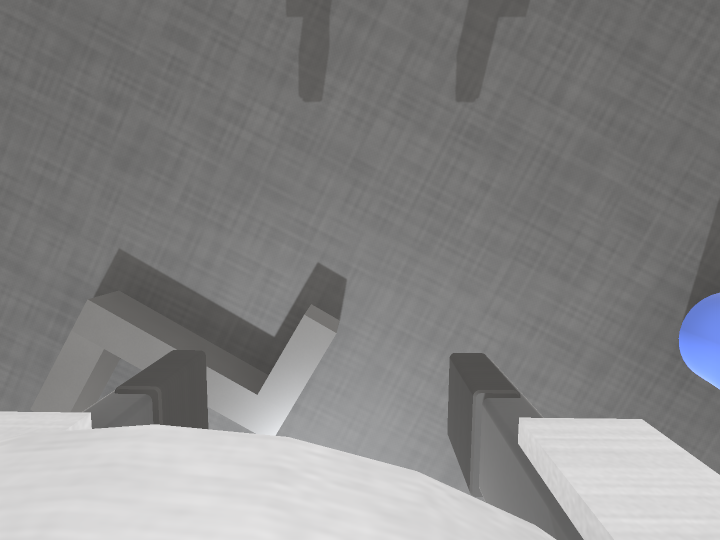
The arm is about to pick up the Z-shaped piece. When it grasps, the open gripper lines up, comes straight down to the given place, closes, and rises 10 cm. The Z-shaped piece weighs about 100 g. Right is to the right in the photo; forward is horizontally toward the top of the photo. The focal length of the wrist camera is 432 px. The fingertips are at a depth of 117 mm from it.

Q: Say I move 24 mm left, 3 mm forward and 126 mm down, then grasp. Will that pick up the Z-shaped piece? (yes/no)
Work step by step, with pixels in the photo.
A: Open fingertips: [247, 298] and [363, 299]
Their height above the table: 6 mm
Way in: clear.
The fingers overlap it by 22 mm from their tips.
They meet a corner or a slope.
That's too steep for friction to hold.
Answer: no

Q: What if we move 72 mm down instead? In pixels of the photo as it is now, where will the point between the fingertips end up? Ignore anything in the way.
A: [342, 327]

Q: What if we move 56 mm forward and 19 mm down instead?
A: [331, 187]
